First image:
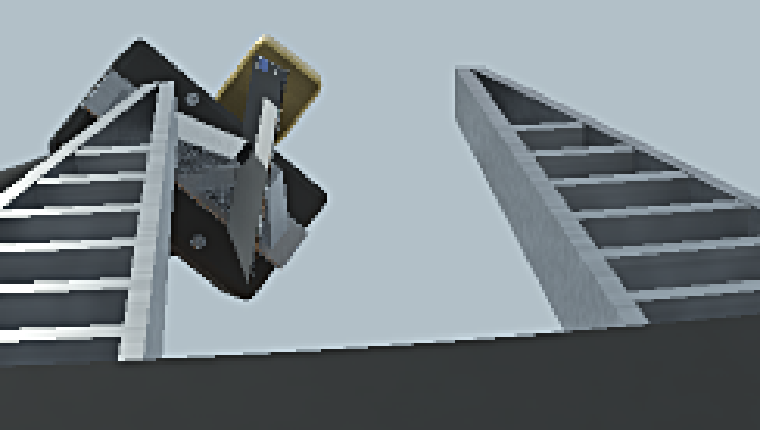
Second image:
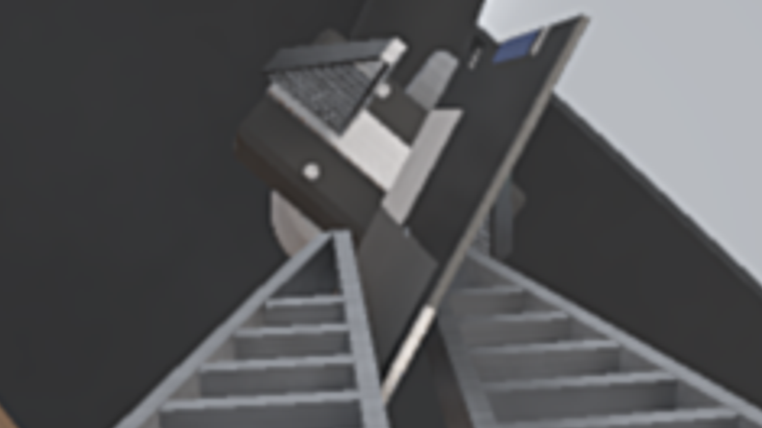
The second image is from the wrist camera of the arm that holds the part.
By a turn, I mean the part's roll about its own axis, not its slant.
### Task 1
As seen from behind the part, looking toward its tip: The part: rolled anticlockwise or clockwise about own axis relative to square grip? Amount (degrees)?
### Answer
clockwise, 30.7°

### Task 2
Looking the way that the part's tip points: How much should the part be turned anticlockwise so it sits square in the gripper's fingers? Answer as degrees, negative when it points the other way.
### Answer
30.7

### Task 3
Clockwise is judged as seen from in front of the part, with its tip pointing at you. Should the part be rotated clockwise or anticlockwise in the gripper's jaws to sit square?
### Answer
clockwise
